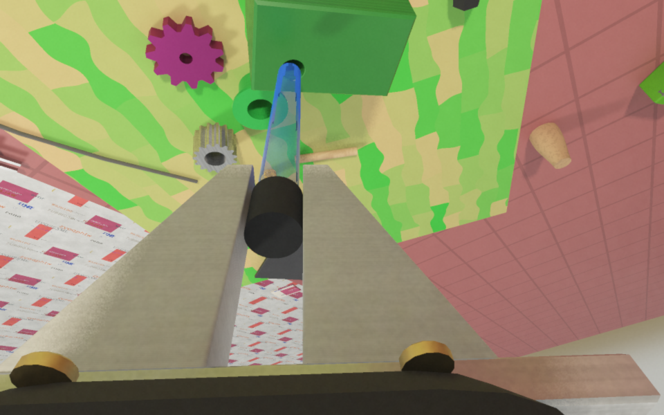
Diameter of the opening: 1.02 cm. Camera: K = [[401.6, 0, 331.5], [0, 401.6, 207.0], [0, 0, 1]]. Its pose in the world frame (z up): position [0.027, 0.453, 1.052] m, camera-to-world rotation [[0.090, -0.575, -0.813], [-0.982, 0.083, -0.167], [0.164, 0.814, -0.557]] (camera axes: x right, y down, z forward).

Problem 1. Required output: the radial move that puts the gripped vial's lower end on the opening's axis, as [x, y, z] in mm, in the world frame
[-6.8, -2.7, 0.0]

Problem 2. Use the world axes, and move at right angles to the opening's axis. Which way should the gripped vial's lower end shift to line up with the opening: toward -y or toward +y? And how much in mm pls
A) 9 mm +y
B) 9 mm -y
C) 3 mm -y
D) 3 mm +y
C

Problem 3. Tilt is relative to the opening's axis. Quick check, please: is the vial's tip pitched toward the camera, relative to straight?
No

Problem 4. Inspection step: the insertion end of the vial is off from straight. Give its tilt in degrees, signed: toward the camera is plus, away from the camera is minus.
-22°

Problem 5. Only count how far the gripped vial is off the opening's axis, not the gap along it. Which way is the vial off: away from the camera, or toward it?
toward

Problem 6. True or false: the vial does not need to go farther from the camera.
False

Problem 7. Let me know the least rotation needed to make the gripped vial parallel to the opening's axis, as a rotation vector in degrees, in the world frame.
[7, -21, 0]

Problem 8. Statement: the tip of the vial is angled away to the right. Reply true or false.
true

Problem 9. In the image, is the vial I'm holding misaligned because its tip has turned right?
Yes
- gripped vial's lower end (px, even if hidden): (289, 73)
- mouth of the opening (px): (293, 70)
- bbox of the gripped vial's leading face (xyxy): [279, 63, 299, 84]
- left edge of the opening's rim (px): (281, 72)
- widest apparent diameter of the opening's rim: 24 px
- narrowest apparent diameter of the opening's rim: 20 px
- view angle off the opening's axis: 37°
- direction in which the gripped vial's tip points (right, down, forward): [-0.06, -0.56, 0.82]
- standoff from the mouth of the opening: 11 mm
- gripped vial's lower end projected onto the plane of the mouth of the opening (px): (286, 56)
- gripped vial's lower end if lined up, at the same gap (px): (296, 87)
